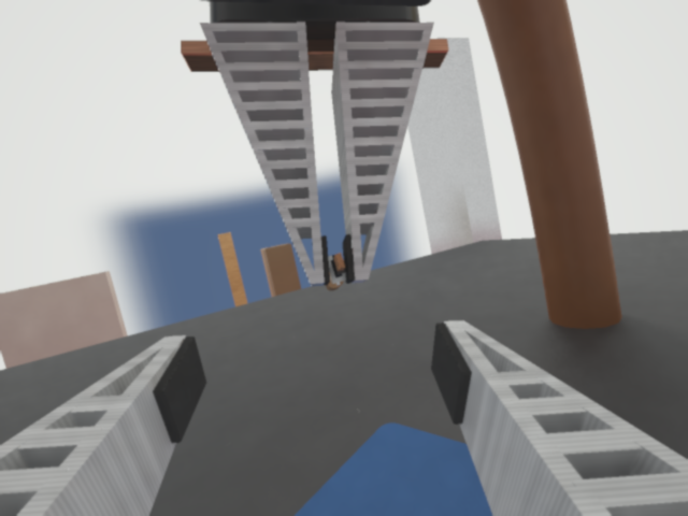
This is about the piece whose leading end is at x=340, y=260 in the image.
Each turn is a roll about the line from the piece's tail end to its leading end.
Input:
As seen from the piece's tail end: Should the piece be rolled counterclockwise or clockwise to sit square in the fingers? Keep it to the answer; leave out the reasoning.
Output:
Counterclockwise
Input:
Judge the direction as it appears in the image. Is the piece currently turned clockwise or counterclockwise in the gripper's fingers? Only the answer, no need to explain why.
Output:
Counterclockwise
